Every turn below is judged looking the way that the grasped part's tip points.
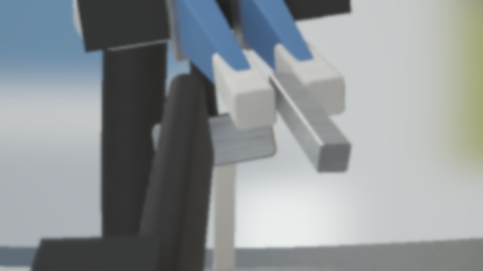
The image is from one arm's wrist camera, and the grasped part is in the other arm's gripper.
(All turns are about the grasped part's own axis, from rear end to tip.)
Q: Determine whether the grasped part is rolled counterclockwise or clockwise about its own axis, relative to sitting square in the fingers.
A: Counterclockwise
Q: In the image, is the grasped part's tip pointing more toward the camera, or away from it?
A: Toward
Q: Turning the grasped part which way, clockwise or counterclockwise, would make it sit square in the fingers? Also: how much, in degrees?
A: Clockwise, 11°
